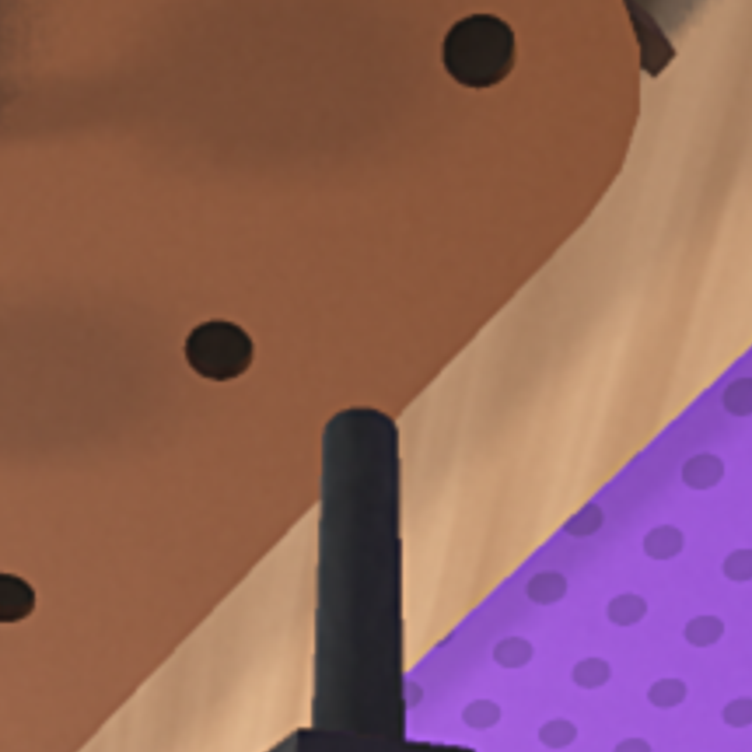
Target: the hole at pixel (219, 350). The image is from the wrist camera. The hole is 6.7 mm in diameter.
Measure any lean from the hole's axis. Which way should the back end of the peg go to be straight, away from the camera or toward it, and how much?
Toward the camera, 9 degrees.
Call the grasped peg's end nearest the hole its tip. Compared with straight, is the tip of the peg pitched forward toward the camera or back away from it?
The tip is pitched forward toward the camera.
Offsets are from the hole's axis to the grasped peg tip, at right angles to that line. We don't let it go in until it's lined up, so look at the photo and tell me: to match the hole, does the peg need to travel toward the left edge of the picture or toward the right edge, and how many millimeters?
Toward the left edge, 11.9 mm
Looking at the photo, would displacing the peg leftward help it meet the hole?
Yes
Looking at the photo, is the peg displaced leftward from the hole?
No
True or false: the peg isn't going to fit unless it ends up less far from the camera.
False
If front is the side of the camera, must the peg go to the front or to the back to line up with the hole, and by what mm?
To the back, 13.9 mm.
